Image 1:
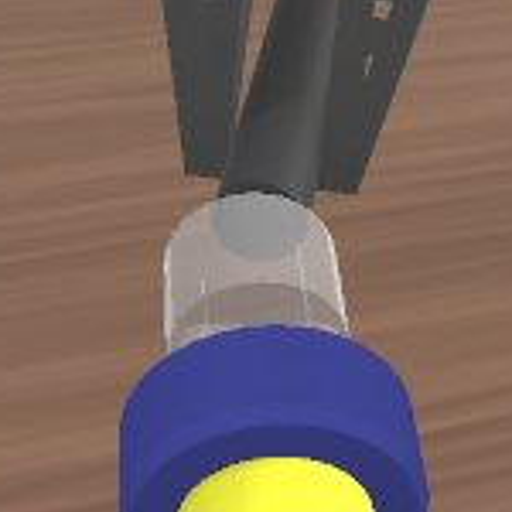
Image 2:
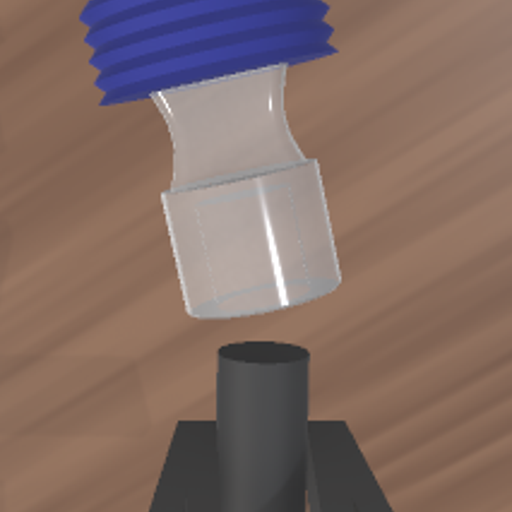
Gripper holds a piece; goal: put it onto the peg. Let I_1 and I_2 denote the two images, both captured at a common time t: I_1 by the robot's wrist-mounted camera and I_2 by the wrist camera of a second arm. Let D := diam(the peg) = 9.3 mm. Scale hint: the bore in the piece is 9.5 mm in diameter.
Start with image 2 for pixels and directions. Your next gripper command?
Tilt the piece's rear end 13° right, pivoting on its leading end. Then guide it straight on.
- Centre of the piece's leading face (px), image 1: x=249, y=259
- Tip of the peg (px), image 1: x=258, y=223
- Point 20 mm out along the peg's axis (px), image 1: x=223, y=362
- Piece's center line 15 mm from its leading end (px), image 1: x=260, y=372
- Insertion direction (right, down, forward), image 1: [0.20, -0.65, 0.73]
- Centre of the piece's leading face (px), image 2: x=264, y=297
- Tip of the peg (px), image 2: x=263, y=352
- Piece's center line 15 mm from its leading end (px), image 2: x=232, y=150
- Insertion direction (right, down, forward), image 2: [0.00, 0.99, 0.15]
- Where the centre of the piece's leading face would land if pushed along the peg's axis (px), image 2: x=263, y=351
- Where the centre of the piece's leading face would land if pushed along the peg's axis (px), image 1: x=258, y=223
